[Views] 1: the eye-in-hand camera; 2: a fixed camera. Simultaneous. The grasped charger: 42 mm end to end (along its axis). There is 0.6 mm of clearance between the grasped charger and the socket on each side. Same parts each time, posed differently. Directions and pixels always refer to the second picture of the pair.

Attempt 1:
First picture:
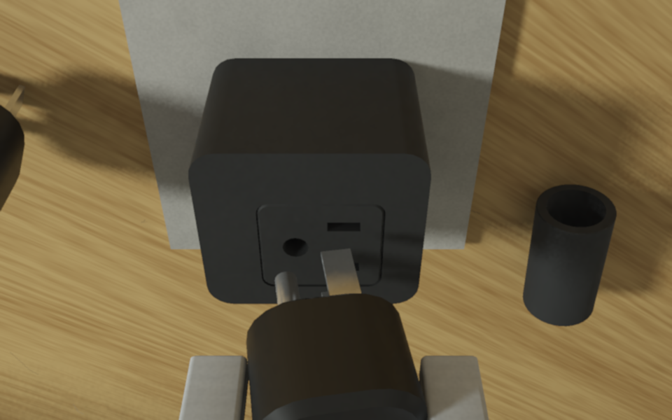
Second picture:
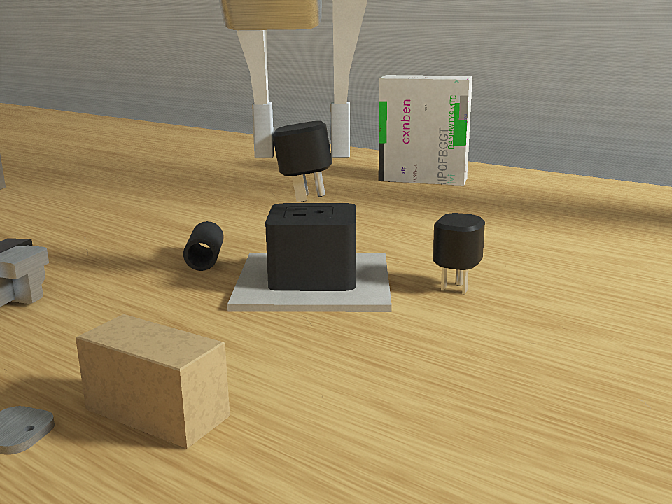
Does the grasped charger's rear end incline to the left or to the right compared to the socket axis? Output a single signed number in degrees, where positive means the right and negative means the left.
-9
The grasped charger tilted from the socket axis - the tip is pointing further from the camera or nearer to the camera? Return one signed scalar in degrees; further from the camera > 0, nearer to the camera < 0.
-1
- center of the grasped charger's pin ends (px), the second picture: (311, 197)
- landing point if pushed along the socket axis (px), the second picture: (311, 211)

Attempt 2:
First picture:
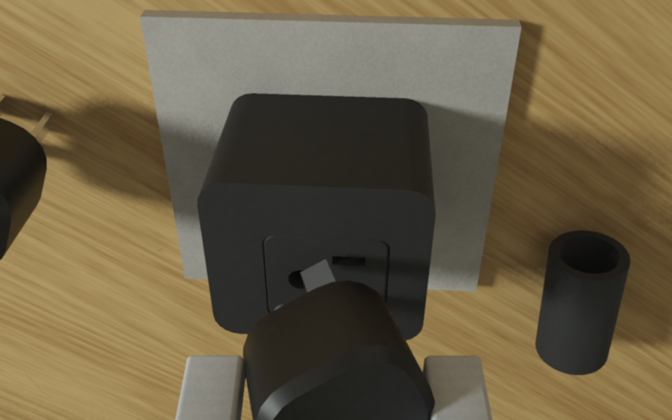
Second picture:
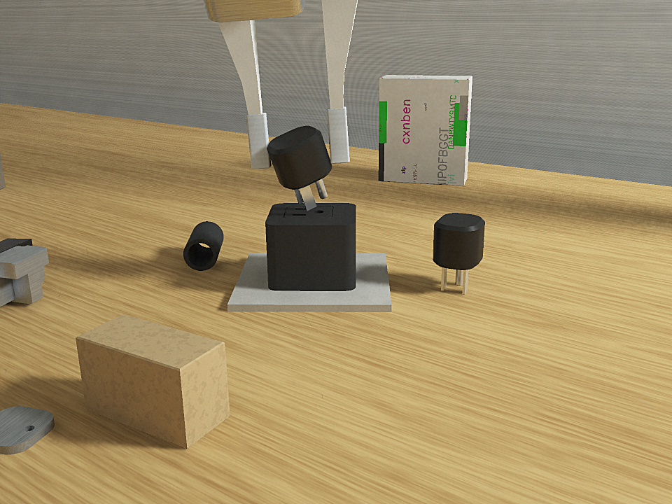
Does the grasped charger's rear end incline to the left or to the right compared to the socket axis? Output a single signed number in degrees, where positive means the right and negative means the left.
-16
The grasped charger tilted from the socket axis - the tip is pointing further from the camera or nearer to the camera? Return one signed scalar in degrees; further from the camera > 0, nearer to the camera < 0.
12
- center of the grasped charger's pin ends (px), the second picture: (315, 201)
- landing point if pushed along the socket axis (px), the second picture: (315, 211)

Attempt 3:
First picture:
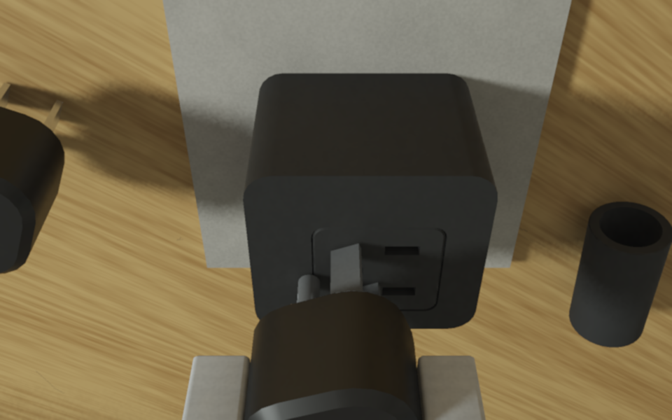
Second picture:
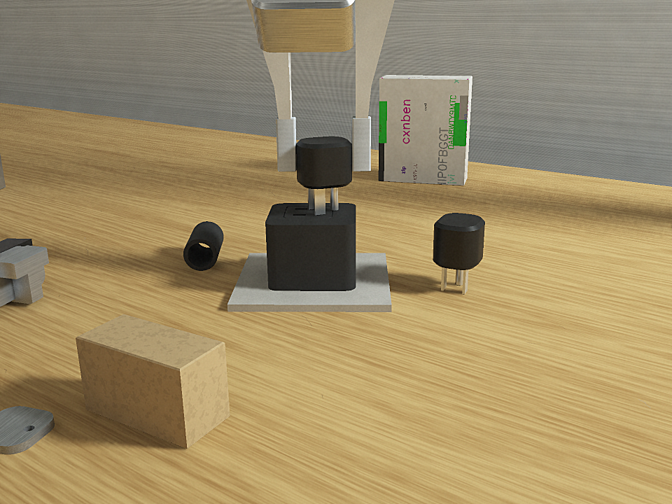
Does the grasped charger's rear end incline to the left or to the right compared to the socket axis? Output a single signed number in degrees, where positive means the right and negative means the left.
0
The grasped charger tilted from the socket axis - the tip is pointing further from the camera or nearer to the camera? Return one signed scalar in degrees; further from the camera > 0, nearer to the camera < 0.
0
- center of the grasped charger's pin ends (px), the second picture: (324, 211)
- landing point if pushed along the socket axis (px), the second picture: (324, 211)
